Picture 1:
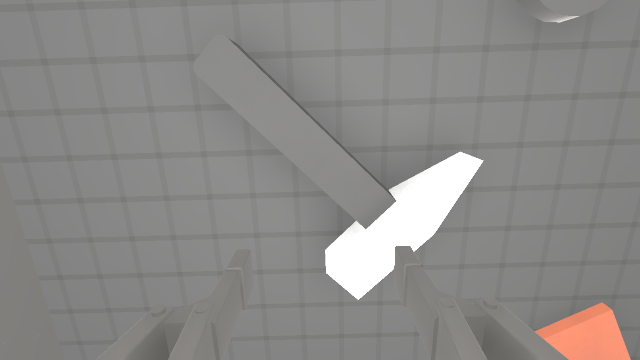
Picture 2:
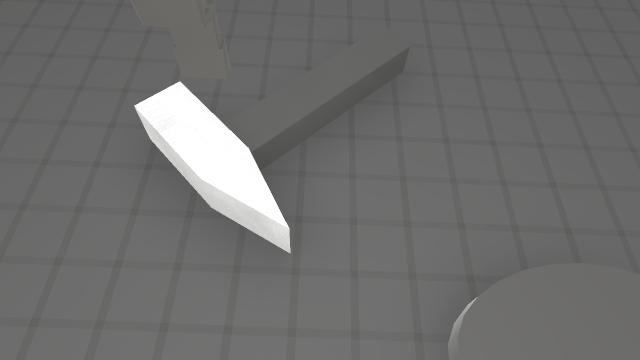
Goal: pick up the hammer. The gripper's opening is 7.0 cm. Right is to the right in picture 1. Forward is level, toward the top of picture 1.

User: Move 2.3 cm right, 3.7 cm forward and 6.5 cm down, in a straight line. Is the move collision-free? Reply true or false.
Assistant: false

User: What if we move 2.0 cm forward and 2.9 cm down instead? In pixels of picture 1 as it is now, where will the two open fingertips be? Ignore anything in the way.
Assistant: [261, 210] and [384, 207]

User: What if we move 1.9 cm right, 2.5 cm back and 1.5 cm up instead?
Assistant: [289, 332] and [438, 329]
